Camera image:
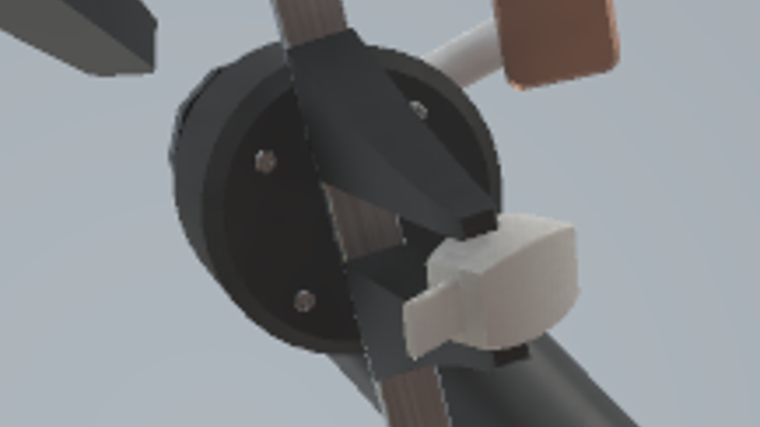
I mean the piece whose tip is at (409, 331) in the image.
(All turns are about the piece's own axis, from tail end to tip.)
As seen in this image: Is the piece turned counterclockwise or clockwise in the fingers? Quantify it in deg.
clockwise, 11°

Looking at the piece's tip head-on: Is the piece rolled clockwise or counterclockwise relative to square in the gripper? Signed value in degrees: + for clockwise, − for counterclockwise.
11
